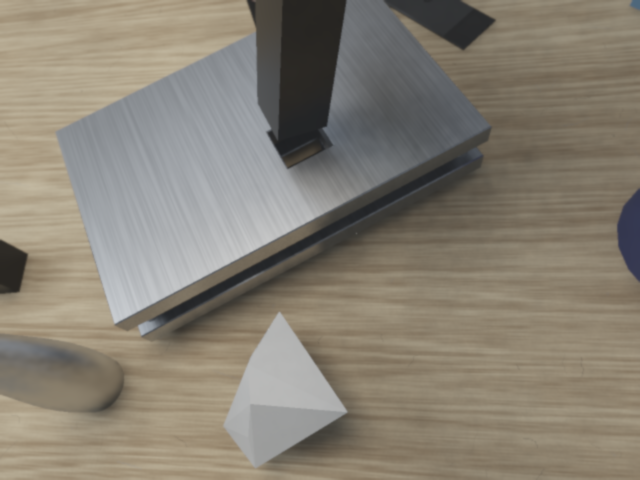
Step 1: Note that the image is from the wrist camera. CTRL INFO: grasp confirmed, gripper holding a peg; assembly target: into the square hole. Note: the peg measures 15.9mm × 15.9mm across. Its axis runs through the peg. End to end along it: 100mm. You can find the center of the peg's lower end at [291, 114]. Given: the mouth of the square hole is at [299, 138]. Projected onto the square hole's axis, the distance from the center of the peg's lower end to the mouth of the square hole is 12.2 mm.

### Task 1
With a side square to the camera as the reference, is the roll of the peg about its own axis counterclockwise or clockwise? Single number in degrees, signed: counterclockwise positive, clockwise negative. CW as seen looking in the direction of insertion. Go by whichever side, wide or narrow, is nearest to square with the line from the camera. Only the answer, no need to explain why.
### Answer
+26
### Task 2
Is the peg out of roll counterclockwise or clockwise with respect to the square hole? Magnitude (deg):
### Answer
clockwise, 1°
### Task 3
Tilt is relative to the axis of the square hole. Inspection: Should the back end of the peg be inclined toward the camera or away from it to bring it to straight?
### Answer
The back end should be inclined 2° toward the camera.
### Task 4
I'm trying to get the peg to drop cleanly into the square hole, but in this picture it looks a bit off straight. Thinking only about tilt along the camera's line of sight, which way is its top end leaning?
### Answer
Away from the camera
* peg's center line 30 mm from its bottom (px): [297, 27]
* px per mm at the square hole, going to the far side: 2.5
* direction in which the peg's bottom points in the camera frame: [-0.10, 0.50, 0.86]
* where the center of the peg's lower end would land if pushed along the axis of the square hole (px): [299, 138]
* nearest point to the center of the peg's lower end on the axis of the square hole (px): [291, 114]
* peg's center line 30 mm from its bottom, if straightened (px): [266, 37]
